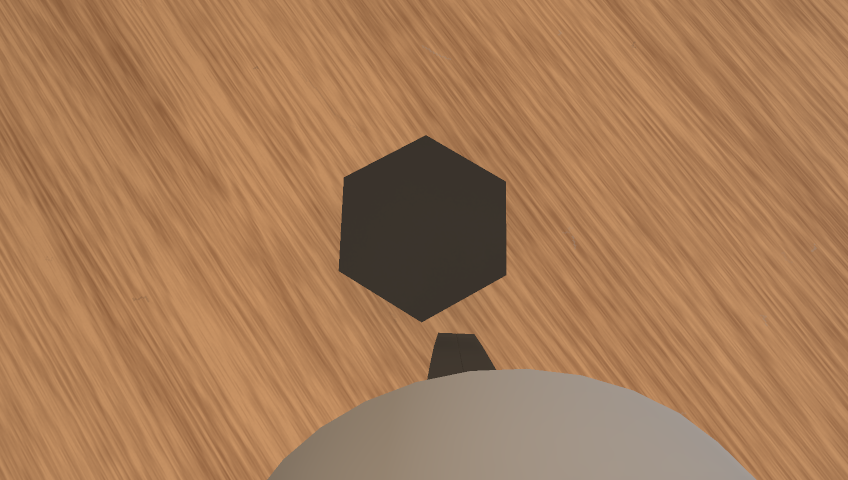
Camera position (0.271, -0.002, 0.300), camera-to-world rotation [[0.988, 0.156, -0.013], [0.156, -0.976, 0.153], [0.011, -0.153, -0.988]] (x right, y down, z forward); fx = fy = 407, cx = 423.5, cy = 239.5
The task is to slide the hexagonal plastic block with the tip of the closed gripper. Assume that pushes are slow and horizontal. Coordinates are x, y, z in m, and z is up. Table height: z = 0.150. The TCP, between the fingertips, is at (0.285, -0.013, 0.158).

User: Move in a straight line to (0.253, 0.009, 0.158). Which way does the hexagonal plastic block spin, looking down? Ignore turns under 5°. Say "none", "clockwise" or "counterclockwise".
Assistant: clockwise
